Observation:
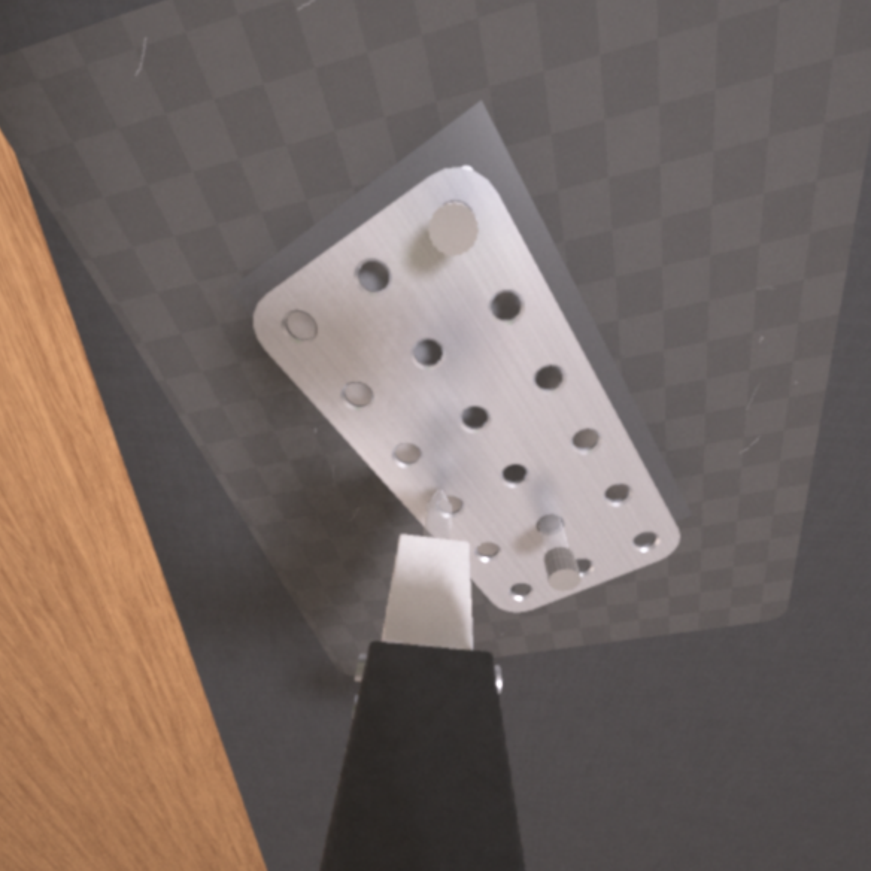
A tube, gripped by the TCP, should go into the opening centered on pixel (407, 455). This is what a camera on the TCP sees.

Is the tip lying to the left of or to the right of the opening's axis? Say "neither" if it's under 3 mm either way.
Right

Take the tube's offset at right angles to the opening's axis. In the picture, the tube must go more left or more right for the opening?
More left

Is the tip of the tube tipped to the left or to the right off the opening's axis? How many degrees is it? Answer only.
0°

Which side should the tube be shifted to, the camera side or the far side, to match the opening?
The camera side, 15.8 mm.

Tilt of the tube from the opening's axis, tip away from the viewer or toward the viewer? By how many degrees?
Away, 1°
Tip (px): [439, 492]
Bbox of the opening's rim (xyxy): [394, 445, 420, 466]
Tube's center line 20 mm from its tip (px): [437, 528]
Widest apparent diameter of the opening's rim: 26 px
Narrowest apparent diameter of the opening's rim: 21 px
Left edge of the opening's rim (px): [394, 454]
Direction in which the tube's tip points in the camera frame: [0.00, -0.42, 0.91]
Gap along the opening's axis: 1.3 mm
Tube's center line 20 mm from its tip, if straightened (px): [437, 528]
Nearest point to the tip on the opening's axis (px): [406, 457]
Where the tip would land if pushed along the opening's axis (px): [440, 490]
